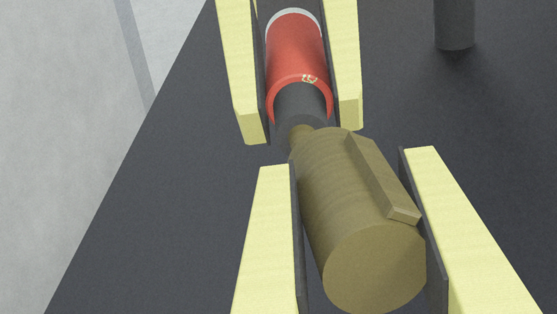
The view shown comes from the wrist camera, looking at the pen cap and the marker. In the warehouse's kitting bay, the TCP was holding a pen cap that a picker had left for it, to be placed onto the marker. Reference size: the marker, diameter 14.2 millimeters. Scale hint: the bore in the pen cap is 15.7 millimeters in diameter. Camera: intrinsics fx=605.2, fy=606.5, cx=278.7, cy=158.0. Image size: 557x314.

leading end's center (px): (328, 164)
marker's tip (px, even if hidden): (304, 161)
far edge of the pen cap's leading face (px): (332, 200)
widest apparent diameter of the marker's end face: 19 px
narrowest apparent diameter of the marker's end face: 16 px
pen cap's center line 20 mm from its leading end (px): (350, 212)
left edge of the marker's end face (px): (295, 162)
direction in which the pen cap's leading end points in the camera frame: [-0.14, -0.45, 0.88]
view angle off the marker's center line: 33°
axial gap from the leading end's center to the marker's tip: 1.6 mm
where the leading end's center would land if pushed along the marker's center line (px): (327, 161)
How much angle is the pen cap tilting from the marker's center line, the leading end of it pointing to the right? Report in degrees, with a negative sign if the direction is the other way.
-8
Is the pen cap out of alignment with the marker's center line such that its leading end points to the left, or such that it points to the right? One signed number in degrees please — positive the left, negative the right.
8
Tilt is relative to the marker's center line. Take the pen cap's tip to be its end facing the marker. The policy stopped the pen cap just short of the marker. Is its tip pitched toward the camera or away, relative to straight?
Its tip is pitched away from the camera.
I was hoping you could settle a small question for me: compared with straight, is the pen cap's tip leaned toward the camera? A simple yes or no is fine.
No
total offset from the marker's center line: 5.2 mm
